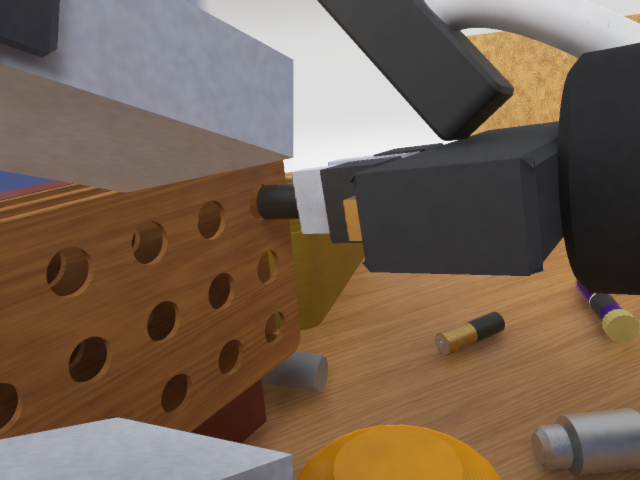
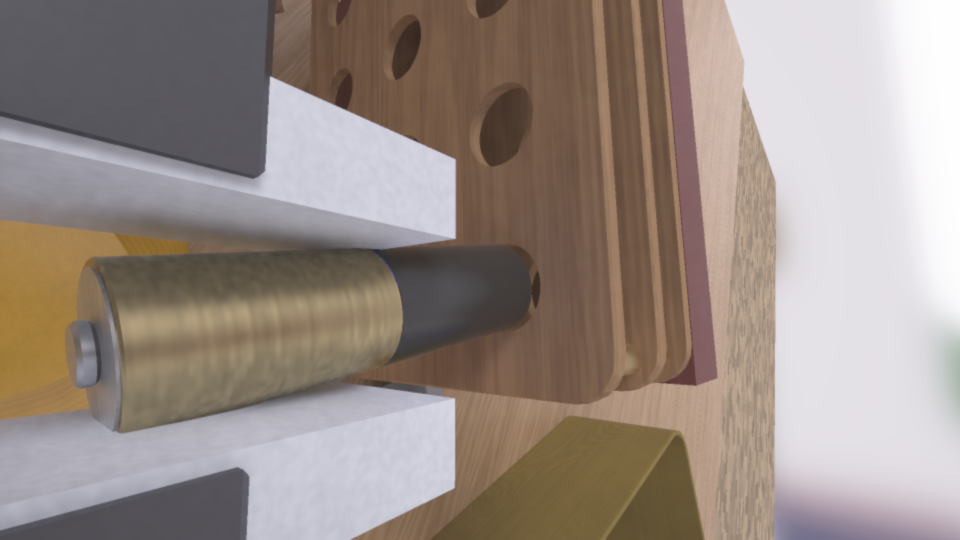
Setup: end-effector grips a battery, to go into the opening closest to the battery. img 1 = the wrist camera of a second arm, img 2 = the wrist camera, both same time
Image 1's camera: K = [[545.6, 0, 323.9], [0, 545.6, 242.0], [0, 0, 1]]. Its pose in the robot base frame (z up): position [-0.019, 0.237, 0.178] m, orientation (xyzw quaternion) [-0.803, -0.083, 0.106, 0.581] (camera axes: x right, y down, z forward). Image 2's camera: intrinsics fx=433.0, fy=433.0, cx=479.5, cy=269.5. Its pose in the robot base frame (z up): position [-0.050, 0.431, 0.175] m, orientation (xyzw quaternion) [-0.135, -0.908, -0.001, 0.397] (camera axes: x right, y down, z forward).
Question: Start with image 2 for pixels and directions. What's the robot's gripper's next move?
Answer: Swing the battery's tail end 7.8° toward the top of the picture and 4.9° to the far side, pivoting on its leading end. Then push it straight in.

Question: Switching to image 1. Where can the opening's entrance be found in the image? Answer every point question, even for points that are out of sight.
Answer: [261, 202]

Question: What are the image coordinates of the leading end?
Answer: [265, 202]

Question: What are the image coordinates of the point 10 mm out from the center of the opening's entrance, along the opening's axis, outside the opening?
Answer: [280, 203]

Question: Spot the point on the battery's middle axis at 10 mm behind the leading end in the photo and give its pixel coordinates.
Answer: [286, 201]

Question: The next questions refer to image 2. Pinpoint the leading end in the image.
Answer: [496, 286]

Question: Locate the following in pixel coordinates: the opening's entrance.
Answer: [504, 287]

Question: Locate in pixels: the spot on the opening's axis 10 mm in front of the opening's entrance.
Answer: [461, 284]

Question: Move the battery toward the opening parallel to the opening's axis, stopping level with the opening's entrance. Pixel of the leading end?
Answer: [504, 287]

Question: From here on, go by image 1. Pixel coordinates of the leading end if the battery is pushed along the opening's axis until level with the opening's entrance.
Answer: [261, 202]
